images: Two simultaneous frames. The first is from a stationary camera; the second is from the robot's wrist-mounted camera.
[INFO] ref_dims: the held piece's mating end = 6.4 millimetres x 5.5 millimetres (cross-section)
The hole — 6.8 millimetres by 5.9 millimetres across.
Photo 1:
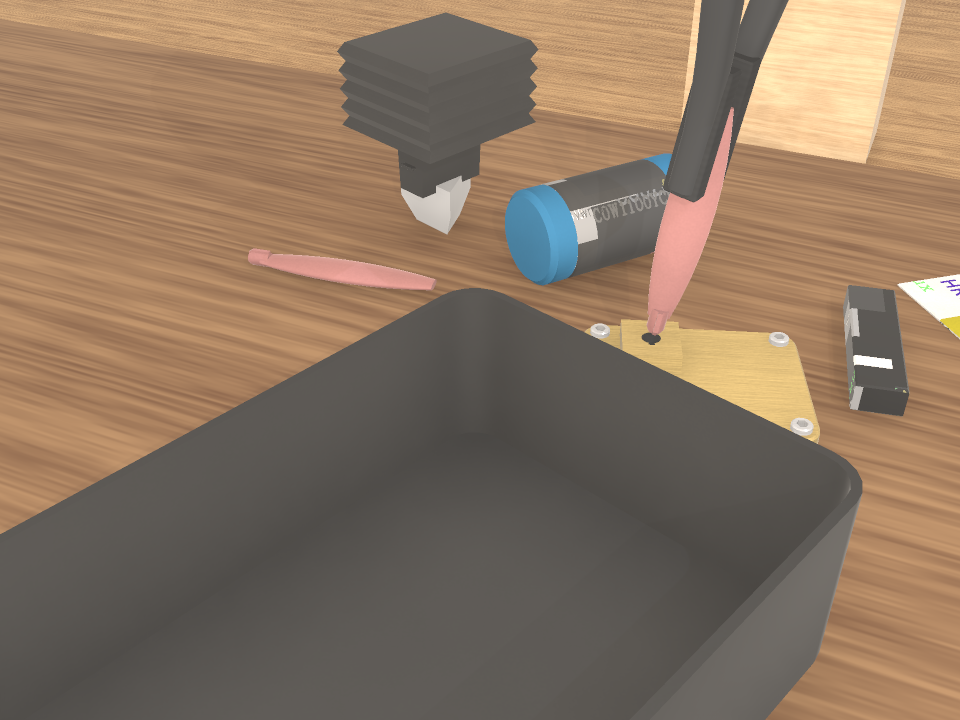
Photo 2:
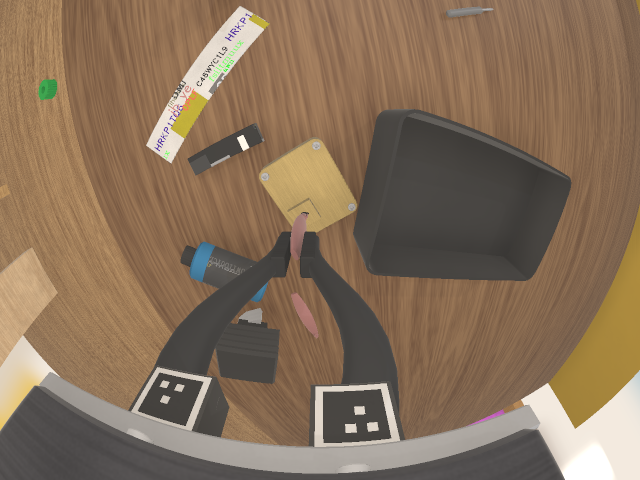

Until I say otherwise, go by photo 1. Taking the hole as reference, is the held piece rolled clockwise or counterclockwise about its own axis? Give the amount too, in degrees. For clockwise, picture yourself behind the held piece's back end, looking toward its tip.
clockwise, 4 degrees
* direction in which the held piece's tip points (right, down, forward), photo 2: [0.00, -0.35, 0.94]
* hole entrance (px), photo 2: [304, 215]
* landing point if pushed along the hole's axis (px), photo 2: [303, 214]
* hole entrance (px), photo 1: [651, 337]
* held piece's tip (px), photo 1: [654, 330]
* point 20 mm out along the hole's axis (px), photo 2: [304, 226]
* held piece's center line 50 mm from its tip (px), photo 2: [298, 238]
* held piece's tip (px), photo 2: [303, 216]
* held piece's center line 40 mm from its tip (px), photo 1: [688, 216]
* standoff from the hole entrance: 2.5 mm
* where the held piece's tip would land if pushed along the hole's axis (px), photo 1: [653, 337]

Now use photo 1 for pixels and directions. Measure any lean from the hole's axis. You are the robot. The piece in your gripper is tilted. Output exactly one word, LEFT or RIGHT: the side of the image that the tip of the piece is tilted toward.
LEFT

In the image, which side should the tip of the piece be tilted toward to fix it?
Right
